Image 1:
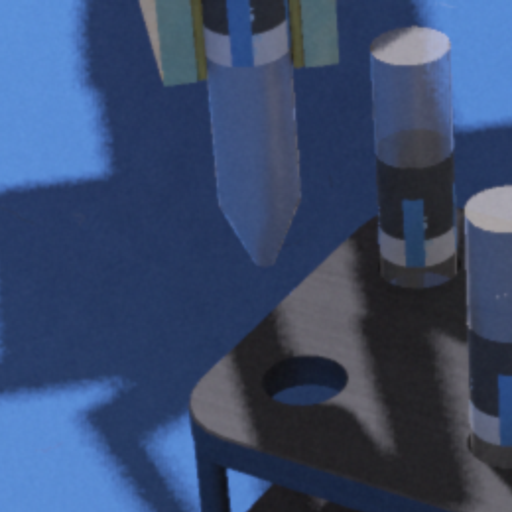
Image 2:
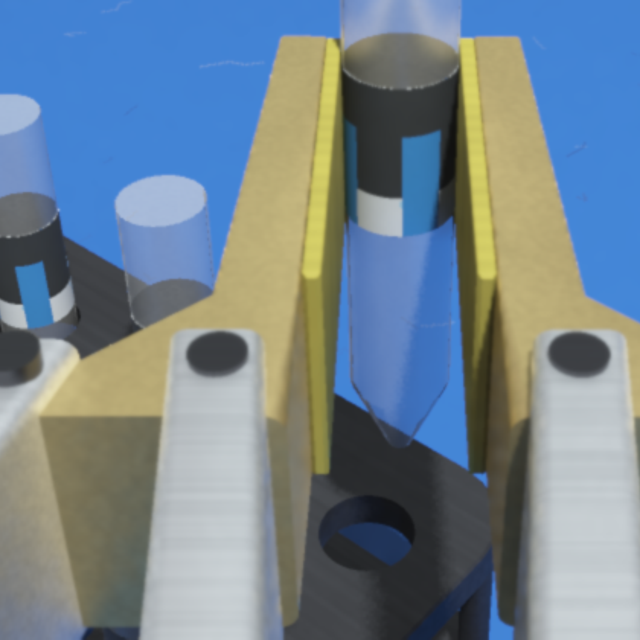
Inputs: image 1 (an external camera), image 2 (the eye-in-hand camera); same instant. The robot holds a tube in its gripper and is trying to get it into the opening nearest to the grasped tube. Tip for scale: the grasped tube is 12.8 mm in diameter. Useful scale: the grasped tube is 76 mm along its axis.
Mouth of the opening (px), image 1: (304, 379)
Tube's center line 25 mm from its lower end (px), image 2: (399, 292)
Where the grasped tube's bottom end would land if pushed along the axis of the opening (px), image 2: (399, 548)
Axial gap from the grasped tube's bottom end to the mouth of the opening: 0.022 m
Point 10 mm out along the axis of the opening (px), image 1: (301, 328)
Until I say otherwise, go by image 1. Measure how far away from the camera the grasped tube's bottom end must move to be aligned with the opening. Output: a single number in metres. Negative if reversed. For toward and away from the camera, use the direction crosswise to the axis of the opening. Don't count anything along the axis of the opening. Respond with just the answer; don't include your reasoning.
-0.003
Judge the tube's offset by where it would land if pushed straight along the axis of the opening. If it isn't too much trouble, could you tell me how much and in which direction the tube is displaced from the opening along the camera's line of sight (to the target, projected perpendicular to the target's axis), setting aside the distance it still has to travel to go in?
3 mm away from the camera
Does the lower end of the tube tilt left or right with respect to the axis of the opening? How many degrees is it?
0°
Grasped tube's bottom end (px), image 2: (399, 438)
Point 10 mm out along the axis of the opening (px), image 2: (365, 483)
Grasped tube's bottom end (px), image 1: (264, 261)
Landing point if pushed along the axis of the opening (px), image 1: (273, 373)
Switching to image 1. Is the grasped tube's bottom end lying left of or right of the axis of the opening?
Left
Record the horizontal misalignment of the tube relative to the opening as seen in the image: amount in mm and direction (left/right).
5 mm left
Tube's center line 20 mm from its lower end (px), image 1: (255, 151)
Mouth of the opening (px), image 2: (366, 532)
